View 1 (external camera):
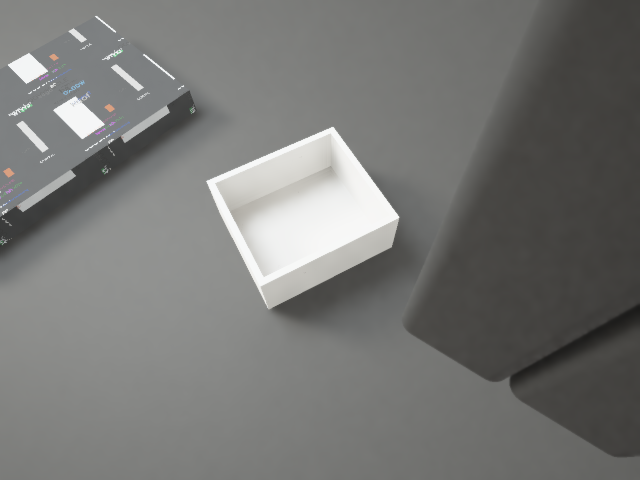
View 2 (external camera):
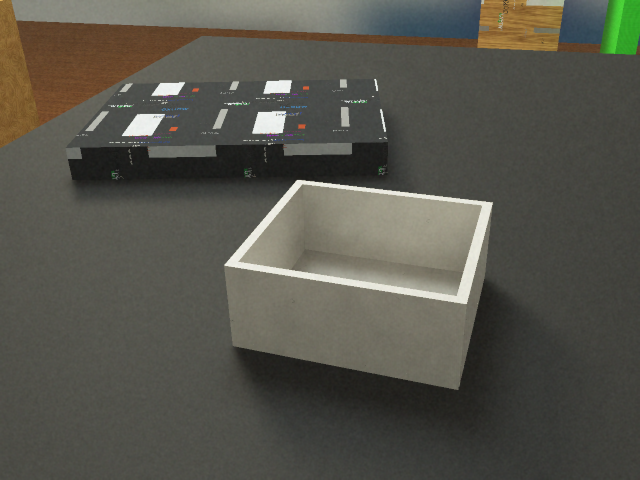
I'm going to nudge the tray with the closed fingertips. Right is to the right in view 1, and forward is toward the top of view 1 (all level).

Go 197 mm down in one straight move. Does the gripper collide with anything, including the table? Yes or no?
No
